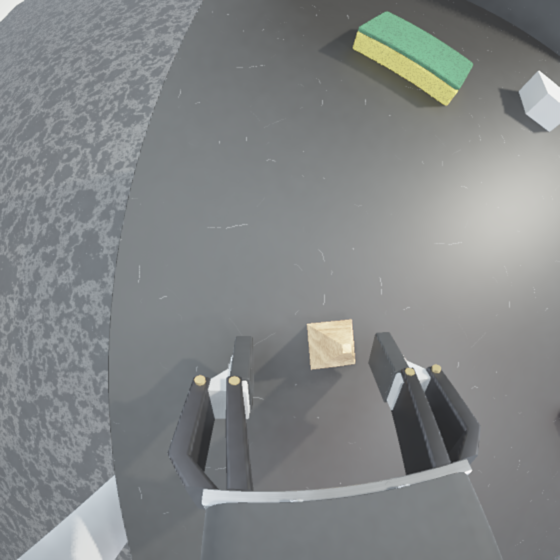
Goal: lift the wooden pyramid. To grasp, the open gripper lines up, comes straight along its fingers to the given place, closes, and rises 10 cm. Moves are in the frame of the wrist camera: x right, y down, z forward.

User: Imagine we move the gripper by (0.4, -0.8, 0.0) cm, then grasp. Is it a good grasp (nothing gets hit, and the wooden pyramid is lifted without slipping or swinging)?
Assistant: Yes.

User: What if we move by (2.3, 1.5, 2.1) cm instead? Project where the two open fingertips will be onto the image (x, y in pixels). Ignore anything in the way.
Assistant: (293, 367) and (392, 361)

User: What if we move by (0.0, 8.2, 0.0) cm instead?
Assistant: (257, 473) and (359, 466)

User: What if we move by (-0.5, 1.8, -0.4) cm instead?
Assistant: (243, 385) and (362, 380)
